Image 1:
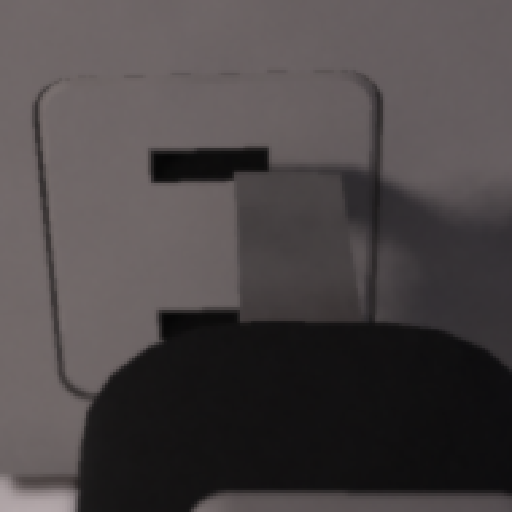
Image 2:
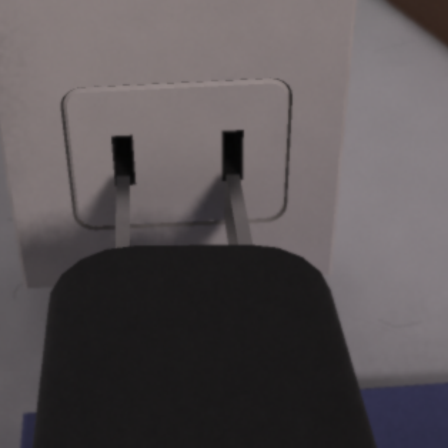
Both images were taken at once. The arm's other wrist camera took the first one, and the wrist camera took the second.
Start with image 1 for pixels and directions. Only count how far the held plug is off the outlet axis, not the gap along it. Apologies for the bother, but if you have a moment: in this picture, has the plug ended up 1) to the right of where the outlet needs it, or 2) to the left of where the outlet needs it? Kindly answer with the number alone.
1
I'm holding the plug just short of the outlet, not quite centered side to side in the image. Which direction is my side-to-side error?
Rightward.
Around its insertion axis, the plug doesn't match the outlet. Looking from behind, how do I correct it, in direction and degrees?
Counter-clockwise by 3°
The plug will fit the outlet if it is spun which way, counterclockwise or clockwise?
counterclockwise
